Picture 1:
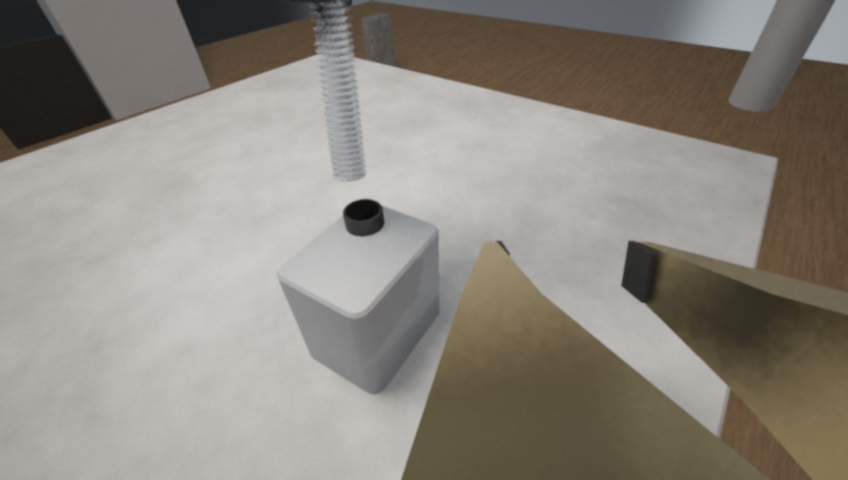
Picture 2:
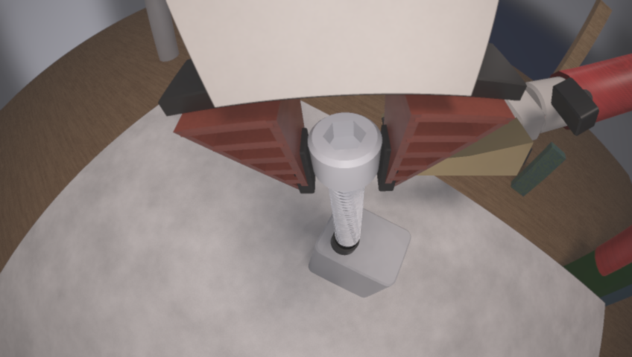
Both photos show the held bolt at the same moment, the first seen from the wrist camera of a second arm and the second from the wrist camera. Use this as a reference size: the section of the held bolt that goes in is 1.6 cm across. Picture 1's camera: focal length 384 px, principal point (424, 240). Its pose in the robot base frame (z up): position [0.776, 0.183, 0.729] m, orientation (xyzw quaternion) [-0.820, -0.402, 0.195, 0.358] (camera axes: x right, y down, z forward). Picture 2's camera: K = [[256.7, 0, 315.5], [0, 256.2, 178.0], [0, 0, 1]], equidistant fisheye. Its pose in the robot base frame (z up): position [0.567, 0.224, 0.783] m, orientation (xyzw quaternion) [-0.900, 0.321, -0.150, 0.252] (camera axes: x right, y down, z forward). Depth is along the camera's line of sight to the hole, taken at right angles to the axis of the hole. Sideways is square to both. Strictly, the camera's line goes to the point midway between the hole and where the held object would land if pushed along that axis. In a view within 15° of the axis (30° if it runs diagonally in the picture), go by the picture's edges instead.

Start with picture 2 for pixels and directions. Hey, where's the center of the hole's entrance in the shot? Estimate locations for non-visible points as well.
(346, 238)

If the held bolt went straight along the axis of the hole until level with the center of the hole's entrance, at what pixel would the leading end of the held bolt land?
(342, 244)

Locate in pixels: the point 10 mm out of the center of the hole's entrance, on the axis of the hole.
(349, 233)

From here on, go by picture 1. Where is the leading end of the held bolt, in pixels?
(349, 175)

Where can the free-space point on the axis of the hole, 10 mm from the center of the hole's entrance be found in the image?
(359, 192)

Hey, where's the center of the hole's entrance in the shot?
(362, 210)

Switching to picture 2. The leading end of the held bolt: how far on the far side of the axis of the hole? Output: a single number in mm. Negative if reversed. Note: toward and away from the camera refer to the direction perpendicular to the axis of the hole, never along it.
-5

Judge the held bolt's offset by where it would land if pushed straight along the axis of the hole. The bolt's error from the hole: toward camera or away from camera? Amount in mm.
Toward camera, 5 mm.

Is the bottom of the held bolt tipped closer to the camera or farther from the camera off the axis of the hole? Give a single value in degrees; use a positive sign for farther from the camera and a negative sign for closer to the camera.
7

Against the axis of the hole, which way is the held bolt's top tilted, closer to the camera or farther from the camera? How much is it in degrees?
7° closer

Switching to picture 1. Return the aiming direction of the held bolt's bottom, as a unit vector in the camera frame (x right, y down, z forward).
[0.02, 0.87, 0.49]

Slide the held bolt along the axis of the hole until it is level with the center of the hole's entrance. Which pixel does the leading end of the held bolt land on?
(355, 206)

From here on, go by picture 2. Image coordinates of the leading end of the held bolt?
(347, 235)

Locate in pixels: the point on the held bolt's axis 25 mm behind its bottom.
(347, 219)

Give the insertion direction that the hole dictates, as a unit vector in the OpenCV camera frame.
[-0.11, 0.55, 0.83]

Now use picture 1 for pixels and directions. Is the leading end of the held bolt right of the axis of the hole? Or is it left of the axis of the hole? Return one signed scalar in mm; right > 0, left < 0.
-3
